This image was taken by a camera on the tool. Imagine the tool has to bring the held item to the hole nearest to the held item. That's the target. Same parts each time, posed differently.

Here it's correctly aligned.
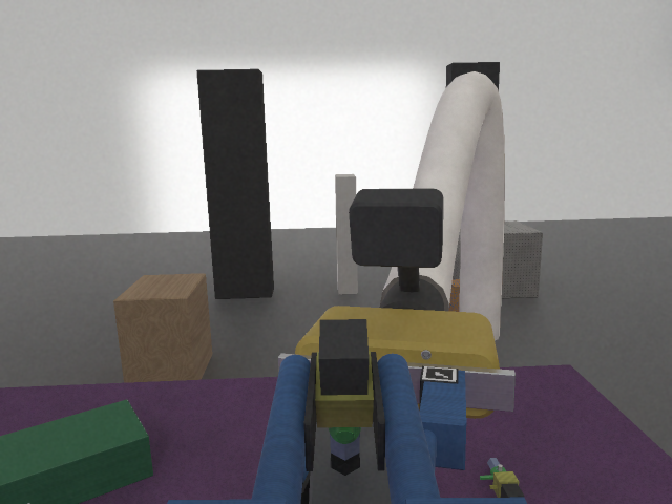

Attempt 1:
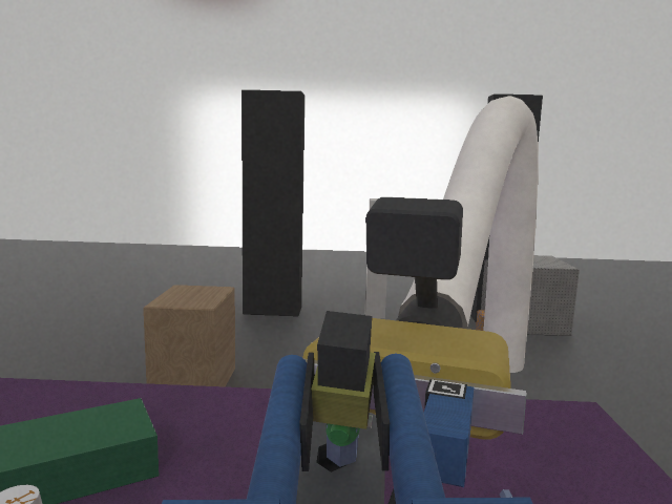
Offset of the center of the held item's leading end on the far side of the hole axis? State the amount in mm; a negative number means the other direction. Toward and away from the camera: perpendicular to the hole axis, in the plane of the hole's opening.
-1.1
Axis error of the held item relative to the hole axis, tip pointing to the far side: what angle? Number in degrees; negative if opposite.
-3
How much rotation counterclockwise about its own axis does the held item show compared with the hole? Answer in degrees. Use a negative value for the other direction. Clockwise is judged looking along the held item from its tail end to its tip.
-4

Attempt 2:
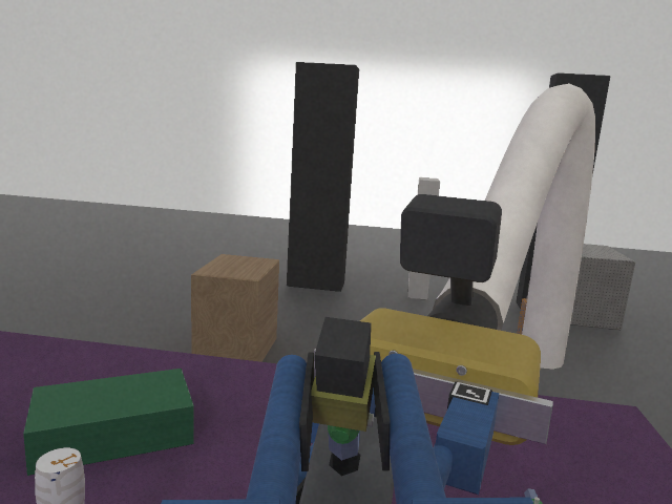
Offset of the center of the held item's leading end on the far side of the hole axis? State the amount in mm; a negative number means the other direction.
0.0
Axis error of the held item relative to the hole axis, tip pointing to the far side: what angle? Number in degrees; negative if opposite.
0
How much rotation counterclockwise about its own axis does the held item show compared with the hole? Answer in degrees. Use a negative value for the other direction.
0

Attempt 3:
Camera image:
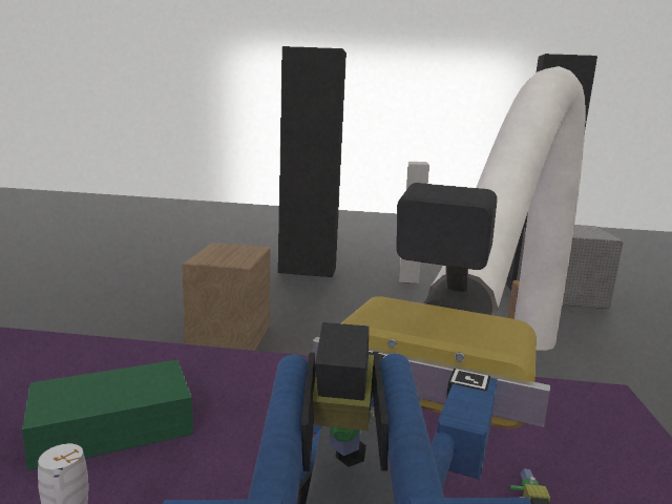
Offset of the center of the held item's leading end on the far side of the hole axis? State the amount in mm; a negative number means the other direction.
-0.9
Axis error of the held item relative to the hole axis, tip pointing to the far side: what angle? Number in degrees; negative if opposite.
2
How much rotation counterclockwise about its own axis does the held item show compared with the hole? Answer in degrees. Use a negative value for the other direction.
2

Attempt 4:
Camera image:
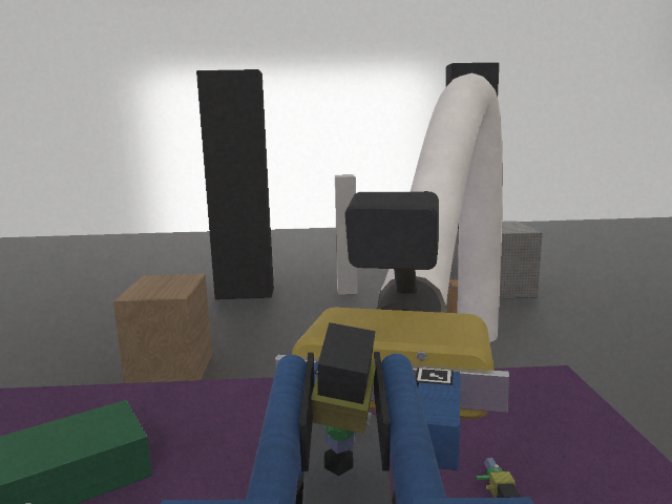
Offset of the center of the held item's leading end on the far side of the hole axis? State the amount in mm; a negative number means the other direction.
1.3
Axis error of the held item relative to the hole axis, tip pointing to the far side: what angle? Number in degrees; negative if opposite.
5
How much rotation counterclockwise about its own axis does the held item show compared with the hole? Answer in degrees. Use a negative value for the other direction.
-12

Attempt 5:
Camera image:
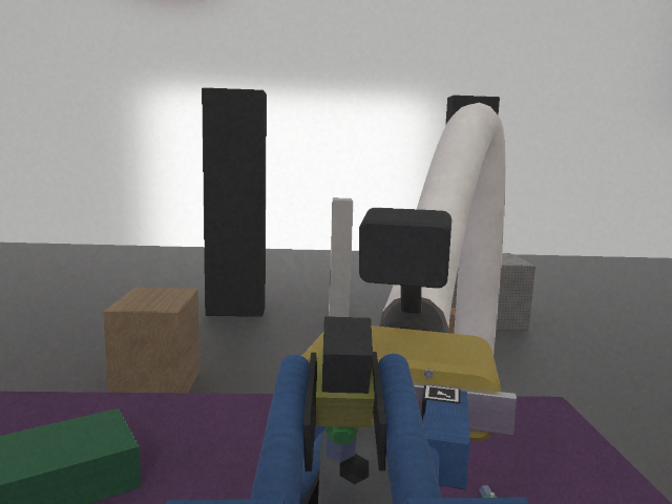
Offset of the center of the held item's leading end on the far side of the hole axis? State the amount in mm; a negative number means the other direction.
-0.5
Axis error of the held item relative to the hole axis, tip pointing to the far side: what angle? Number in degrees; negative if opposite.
1
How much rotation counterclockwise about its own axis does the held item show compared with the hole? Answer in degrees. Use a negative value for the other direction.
1
